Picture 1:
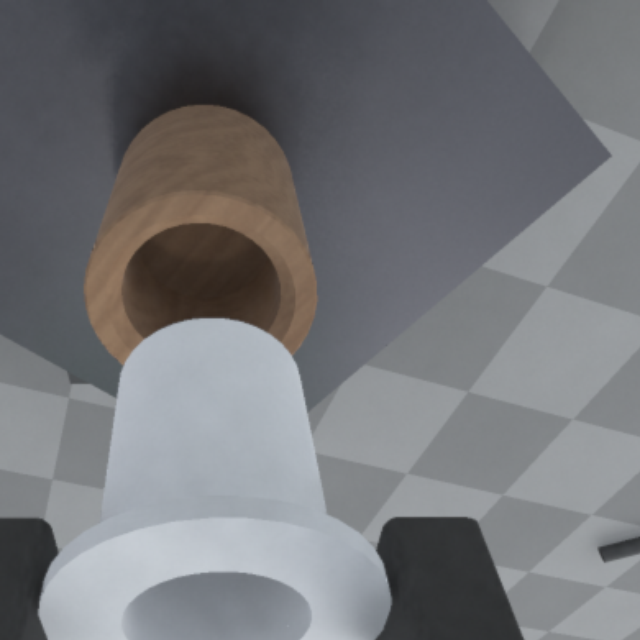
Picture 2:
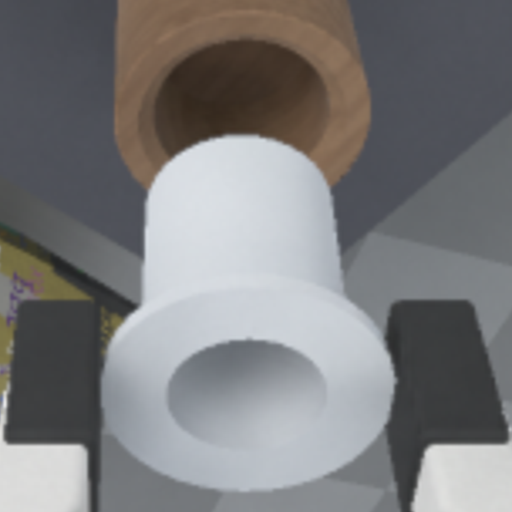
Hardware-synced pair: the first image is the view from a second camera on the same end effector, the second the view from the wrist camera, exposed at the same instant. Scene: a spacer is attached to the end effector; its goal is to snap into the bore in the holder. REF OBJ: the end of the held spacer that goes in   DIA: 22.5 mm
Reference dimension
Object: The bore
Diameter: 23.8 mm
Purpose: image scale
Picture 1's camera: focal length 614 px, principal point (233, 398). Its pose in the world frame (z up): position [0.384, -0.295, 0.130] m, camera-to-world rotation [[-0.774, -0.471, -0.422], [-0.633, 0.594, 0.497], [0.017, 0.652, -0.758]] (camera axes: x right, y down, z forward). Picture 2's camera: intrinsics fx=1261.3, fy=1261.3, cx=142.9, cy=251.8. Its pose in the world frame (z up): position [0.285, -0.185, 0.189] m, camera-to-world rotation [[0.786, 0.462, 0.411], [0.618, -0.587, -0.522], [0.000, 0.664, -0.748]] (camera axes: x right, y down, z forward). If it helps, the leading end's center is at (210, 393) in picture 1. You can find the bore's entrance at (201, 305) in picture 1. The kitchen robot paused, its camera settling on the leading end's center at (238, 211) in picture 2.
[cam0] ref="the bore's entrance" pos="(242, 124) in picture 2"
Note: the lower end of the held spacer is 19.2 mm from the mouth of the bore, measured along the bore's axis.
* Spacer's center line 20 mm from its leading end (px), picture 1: (214, 525)
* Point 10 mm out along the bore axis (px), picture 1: (199, 344)
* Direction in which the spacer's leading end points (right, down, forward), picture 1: [-0.05, -0.67, 0.74]
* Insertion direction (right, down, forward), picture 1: [-0.02, -0.65, 0.76]
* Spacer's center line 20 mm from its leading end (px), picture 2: (243, 326)
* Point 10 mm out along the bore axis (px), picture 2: (246, 170)
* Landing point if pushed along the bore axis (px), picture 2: (230, 119)
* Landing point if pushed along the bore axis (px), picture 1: (212, 309)

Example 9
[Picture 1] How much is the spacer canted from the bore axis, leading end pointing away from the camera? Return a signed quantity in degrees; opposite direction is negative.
-1

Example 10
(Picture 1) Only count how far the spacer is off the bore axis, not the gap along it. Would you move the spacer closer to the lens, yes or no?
Yes

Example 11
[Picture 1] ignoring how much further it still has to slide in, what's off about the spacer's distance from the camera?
it's too far

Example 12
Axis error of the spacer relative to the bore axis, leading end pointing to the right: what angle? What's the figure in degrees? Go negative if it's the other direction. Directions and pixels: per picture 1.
-2

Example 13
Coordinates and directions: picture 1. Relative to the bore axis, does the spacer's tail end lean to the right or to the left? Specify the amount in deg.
2° right

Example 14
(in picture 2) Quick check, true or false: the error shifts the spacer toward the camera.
True

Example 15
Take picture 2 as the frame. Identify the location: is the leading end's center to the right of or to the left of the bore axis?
Left

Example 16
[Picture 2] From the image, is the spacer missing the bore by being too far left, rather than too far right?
Yes

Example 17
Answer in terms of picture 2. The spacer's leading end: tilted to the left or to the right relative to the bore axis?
Right

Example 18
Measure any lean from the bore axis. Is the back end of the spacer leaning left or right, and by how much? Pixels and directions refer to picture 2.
Left, 2°
